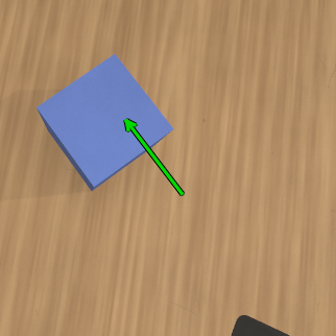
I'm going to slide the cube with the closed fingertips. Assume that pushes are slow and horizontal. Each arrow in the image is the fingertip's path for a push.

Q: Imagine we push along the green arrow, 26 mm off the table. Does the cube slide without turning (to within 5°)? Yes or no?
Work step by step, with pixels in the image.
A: The push goes from [182, 193] to [126, 120].
In the image, it goes mostly up.
The center of mass is at [102, 129].
The push's line passes right of the center of mass.
Pushing up, right of the center of mass, turns it counterclockwise.
Answer: No
